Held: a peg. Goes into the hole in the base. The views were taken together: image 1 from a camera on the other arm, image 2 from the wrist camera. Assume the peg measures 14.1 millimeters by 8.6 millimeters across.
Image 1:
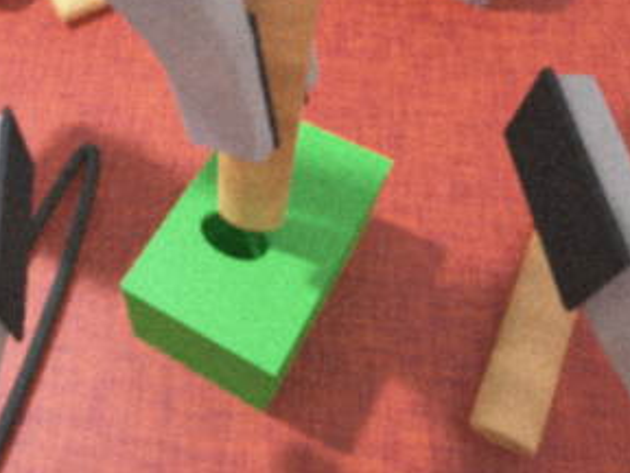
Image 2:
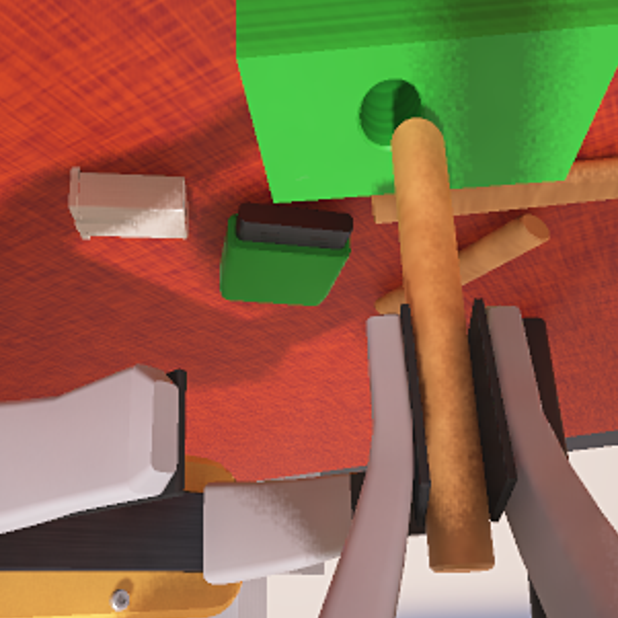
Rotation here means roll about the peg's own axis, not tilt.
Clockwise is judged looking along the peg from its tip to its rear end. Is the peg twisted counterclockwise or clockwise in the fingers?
Clockwise

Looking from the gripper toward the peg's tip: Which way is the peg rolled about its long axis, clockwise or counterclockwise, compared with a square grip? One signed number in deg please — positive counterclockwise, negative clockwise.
12

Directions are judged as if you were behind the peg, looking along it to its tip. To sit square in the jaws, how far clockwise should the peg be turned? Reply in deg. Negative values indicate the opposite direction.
12
